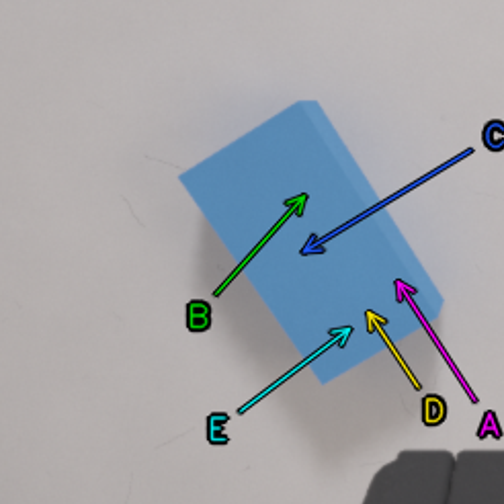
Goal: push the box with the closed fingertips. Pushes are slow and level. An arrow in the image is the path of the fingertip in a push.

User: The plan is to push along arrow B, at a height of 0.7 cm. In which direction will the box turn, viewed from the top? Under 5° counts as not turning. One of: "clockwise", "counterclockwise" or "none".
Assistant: clockwise
